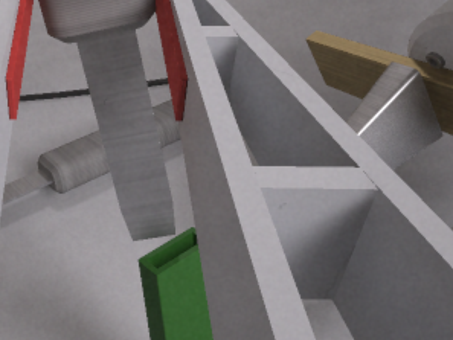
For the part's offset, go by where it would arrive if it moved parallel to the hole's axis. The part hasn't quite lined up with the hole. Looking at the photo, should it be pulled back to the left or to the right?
It should be pulled back to the right.

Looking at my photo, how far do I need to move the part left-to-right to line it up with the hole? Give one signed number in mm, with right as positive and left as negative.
+4 mm

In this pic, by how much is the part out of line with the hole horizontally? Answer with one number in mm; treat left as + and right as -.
+4 mm

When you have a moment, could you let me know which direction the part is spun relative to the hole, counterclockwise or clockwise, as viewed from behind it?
Clockwise

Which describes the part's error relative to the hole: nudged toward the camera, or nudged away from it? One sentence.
It's nudged away from the camera.

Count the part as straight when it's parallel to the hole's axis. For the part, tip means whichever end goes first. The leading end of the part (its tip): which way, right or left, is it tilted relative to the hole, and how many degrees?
Right, 4°

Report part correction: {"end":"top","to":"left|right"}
{"end":"top","to":"right"}

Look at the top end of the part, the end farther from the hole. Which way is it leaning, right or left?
Left

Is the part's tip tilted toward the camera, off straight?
No.
